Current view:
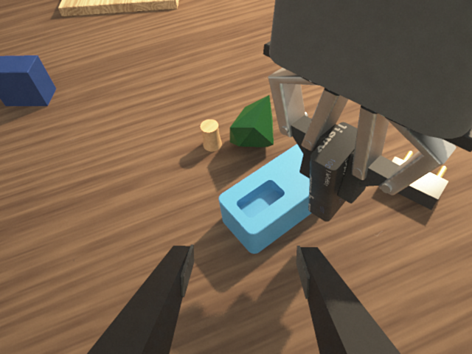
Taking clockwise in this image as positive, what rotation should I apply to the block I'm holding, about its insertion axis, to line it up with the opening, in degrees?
+11°
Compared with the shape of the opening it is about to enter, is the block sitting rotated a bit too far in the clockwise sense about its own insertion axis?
No
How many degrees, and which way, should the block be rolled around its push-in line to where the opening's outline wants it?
11° clockwise.
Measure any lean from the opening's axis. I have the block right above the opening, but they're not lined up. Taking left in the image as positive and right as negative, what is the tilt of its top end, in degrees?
3°
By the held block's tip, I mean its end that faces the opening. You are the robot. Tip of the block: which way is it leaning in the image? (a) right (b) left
a
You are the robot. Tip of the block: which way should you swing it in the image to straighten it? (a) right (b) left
b
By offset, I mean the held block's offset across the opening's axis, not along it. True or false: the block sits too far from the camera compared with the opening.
False
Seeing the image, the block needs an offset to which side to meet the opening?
The left
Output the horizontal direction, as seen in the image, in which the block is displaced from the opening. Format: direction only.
right
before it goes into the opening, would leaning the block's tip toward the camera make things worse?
no
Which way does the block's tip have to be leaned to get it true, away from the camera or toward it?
Toward
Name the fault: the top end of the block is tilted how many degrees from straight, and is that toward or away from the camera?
3 degrees toward the camera
